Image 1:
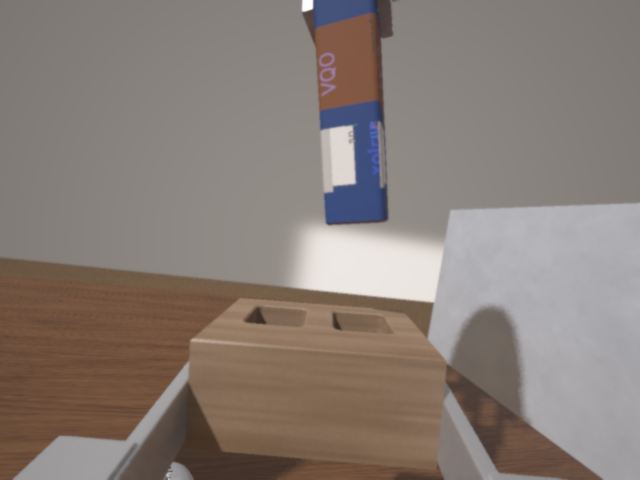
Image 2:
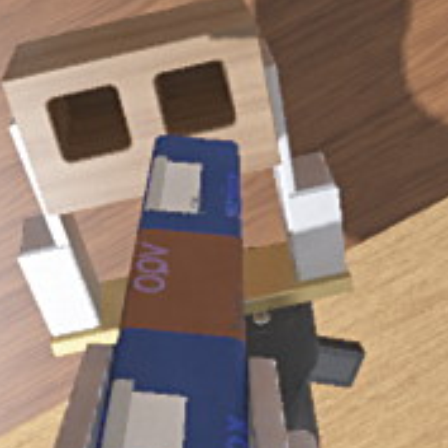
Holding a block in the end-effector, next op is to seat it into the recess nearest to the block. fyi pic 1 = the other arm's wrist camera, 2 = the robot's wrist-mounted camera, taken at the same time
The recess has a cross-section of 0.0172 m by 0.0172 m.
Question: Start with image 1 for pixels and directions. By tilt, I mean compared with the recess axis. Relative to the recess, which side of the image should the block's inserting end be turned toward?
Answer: Left
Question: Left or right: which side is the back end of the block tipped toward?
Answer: Left
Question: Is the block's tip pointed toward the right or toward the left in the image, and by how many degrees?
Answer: Toward the right, 7°
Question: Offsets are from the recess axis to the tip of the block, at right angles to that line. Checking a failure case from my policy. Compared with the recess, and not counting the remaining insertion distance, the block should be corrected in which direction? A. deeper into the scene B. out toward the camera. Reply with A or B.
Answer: A
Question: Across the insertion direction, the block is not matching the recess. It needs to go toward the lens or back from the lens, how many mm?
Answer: Back from the lens, 2.3 mm.
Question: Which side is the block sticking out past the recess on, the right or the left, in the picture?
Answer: left
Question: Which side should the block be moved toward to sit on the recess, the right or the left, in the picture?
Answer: right
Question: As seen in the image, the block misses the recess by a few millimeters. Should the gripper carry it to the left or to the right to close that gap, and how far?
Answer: To the right, 3.1 mm
